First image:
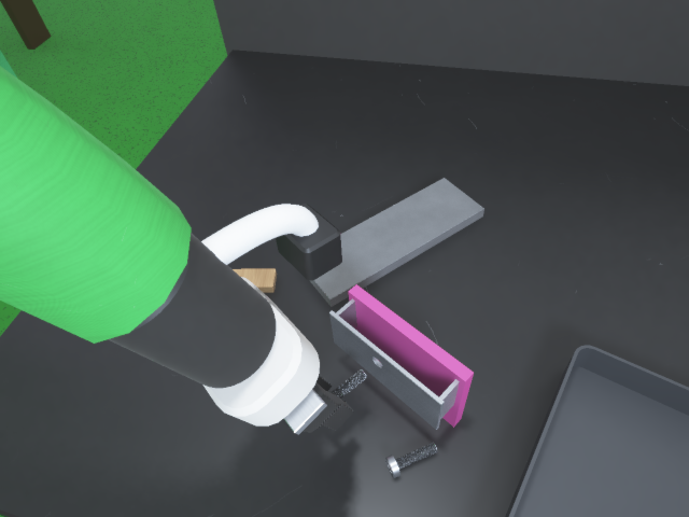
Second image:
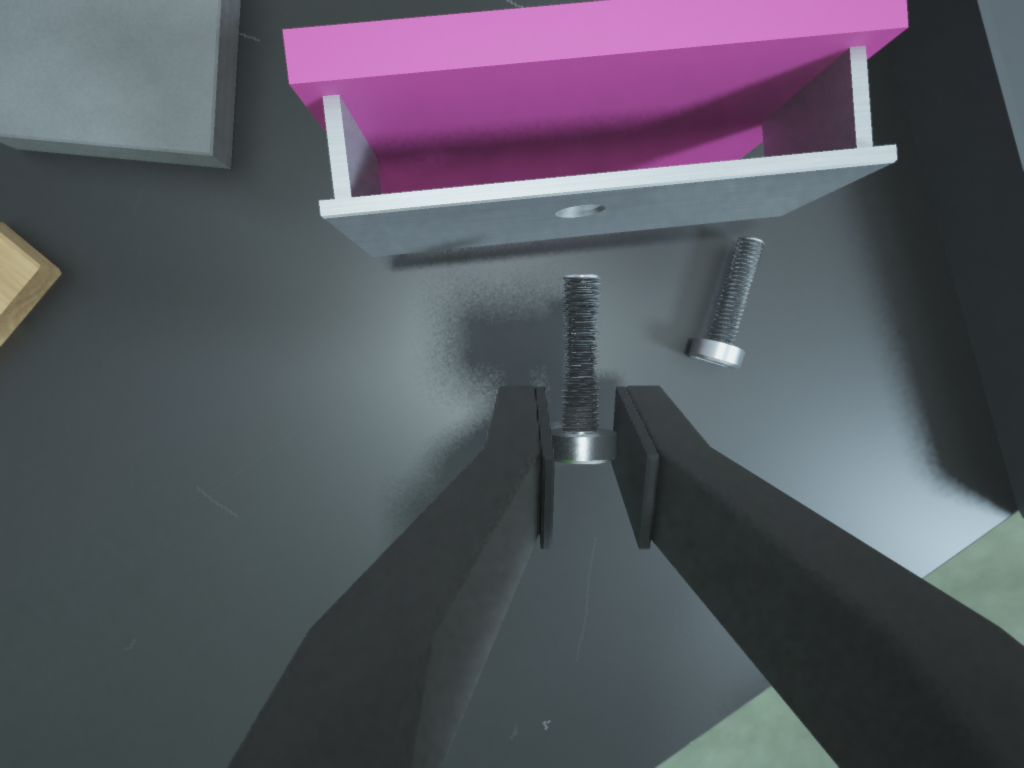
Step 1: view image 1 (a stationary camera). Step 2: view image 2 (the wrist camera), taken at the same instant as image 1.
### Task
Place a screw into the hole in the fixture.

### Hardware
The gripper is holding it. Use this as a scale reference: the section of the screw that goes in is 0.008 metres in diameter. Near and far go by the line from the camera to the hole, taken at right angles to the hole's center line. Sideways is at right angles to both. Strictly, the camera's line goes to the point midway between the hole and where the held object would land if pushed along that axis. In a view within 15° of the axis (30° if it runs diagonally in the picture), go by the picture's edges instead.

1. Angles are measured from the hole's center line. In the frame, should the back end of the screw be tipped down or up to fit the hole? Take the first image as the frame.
down
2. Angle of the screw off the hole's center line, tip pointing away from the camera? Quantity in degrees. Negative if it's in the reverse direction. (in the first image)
-2
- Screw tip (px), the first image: (363, 373)
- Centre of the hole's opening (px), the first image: (377, 362)
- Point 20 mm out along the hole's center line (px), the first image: (358, 381)
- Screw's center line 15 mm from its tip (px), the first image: (347, 386)
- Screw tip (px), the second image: (581, 276)
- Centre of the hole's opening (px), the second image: (580, 211)
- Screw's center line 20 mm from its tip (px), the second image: (580, 373)
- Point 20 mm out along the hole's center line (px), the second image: (589, 308)
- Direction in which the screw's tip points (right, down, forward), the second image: [0.00, -1.00, -0.06]
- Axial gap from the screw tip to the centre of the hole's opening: 13.3 mm
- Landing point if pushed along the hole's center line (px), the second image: (575, 211)
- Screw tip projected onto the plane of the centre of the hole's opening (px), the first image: (376, 361)
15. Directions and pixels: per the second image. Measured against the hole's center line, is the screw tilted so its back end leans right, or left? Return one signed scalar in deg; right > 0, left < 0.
-6
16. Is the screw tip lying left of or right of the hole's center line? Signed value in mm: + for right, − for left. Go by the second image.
-1.0
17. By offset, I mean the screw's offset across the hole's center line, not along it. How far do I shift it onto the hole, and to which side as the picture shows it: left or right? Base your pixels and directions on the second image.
1.0 mm to the right
